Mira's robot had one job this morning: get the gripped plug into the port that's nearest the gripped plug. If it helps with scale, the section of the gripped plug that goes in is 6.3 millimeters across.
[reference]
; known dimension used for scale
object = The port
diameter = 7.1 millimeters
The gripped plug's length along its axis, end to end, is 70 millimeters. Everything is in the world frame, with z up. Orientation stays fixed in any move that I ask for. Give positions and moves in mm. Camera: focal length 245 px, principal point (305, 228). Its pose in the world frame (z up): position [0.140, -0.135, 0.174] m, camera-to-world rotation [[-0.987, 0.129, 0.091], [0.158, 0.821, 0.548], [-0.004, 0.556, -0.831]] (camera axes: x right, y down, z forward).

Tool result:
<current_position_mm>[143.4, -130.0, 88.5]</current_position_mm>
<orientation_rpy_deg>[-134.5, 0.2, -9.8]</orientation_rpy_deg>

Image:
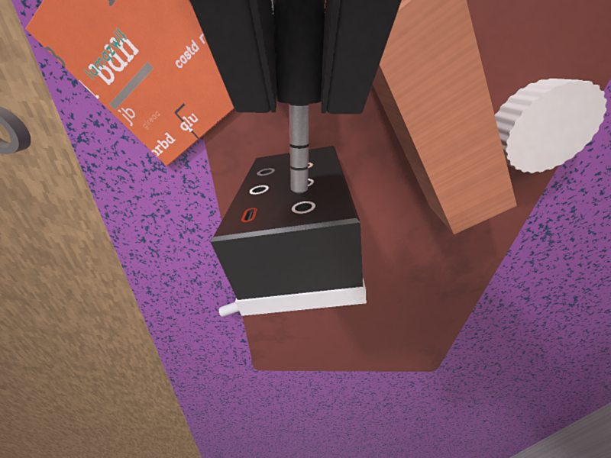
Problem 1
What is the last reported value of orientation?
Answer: [-134.5, 0.2, -9.8]
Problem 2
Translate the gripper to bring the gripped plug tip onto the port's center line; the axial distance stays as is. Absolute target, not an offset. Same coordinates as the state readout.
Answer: [143.3, -130.0, 85.9]
